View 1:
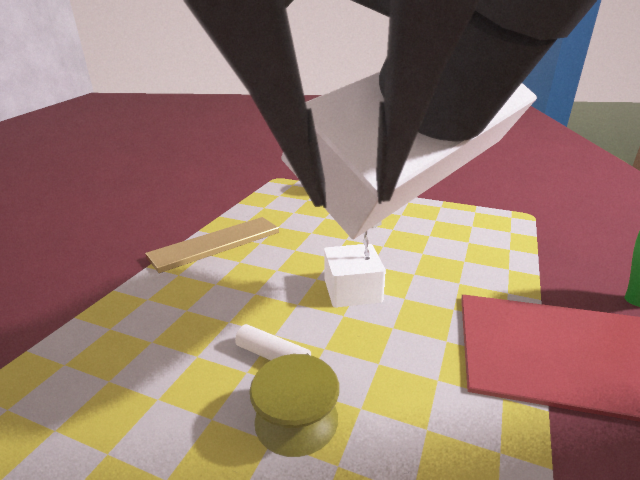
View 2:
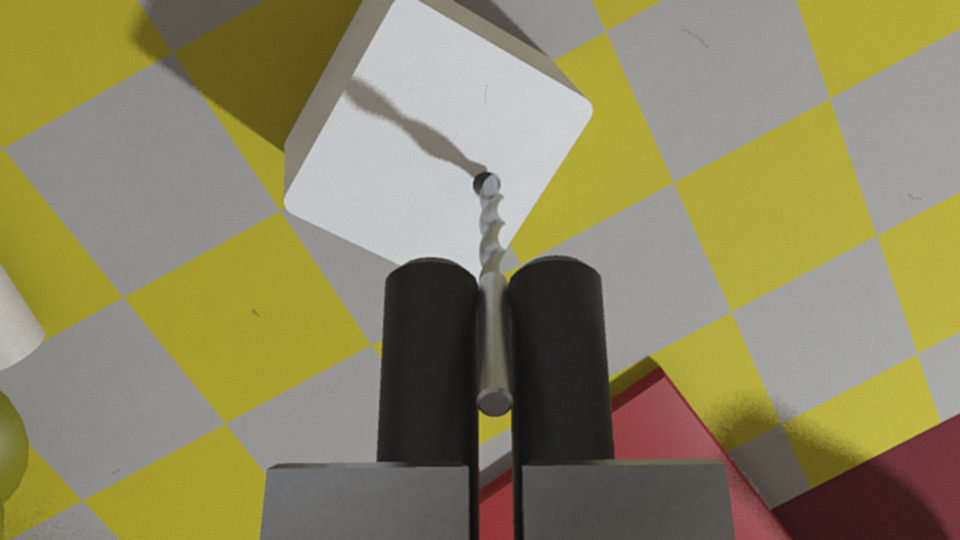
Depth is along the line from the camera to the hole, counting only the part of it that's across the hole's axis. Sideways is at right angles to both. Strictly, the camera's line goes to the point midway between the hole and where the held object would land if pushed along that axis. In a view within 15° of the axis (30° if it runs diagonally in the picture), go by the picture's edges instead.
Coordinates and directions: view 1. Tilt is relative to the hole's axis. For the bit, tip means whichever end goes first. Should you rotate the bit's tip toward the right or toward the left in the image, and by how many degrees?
Toward the left, 6°
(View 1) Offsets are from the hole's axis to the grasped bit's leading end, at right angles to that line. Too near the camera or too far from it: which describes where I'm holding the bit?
Too far from it.
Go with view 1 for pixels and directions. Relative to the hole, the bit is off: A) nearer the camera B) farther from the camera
B
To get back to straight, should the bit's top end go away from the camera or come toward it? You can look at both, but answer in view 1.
Away
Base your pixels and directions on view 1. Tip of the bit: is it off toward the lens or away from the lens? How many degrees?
Away from the lens, 8°
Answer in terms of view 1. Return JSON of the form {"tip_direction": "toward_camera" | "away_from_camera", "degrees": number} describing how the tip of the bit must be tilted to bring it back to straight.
{"tip_direction": "toward_camera", "degrees": 8}
